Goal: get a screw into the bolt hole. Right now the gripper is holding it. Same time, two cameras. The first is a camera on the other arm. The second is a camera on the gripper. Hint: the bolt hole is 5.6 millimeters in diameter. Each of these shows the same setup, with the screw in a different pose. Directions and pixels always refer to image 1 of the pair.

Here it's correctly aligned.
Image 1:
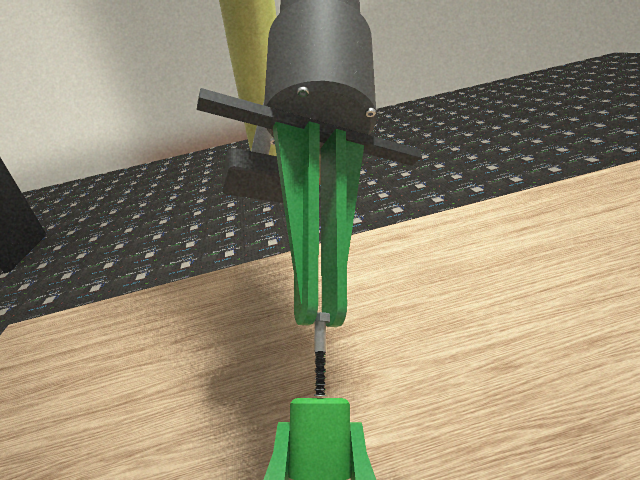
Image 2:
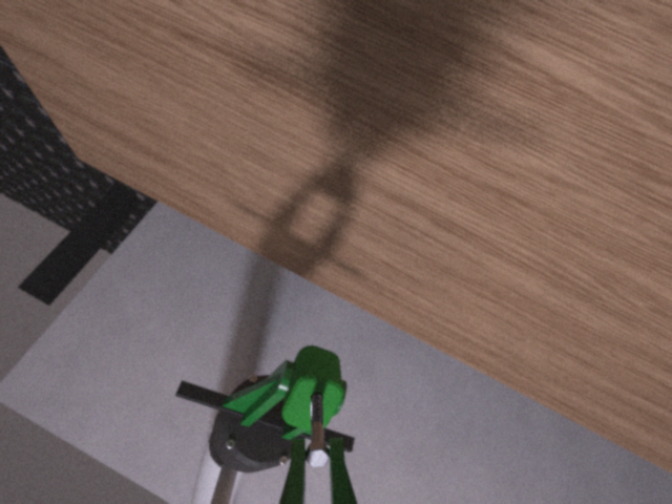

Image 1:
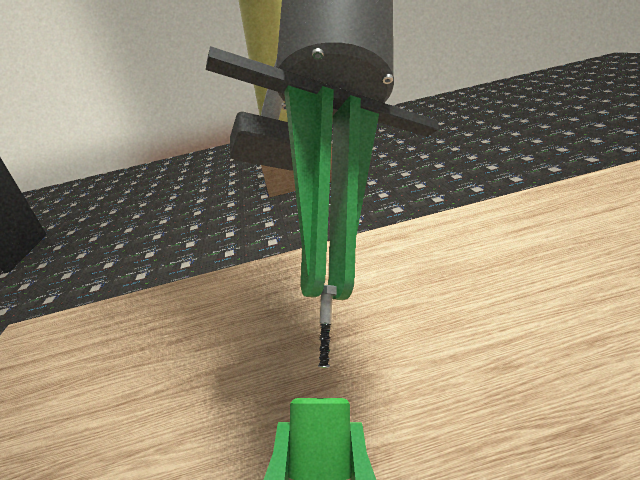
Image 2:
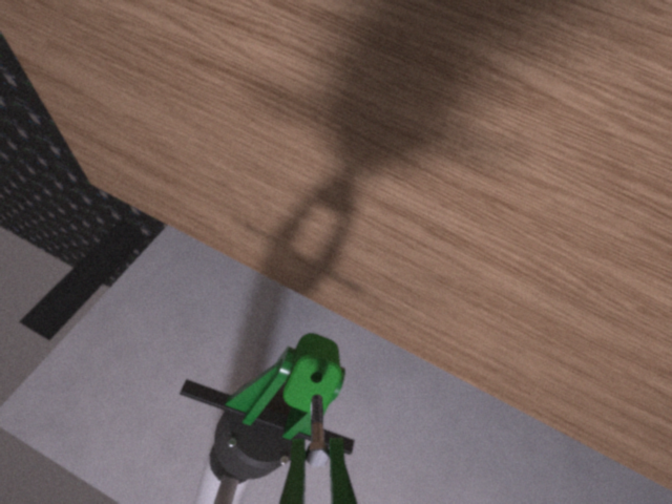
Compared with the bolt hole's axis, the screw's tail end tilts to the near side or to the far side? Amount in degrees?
near side, 5 degrees

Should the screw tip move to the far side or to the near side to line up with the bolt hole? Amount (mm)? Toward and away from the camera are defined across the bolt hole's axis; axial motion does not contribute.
far side, 2.9 mm
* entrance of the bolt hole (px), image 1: (320, 398)
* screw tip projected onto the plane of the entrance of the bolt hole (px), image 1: (324, 398)
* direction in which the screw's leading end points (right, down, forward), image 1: [-0.04, 0.96, -0.27]
